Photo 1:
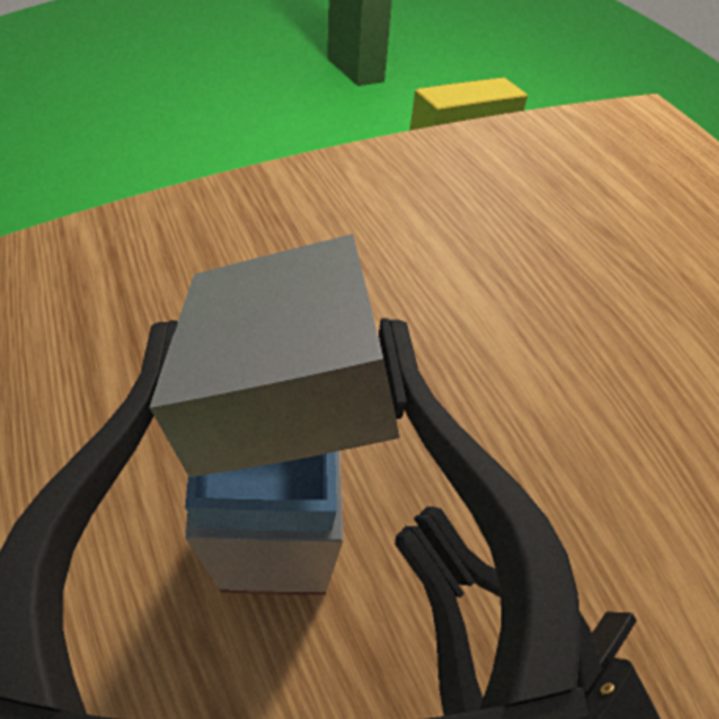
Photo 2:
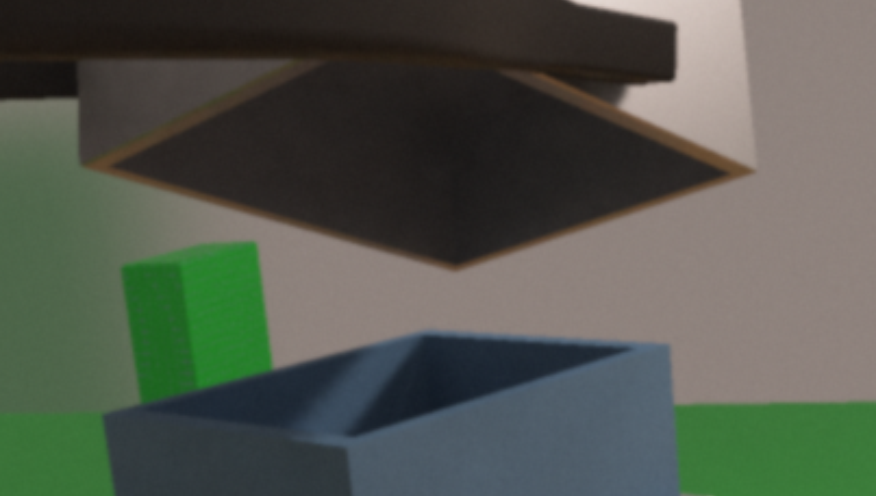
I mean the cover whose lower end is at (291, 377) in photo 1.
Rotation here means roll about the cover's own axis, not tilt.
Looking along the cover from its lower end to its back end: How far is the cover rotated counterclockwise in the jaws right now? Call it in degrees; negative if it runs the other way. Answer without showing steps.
2
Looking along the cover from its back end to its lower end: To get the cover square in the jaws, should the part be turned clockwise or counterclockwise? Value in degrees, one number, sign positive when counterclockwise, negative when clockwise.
2
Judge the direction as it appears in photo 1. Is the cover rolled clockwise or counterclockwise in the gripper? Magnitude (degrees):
Clockwise, 2°
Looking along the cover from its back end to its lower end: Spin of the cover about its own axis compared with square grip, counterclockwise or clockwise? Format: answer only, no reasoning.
Clockwise
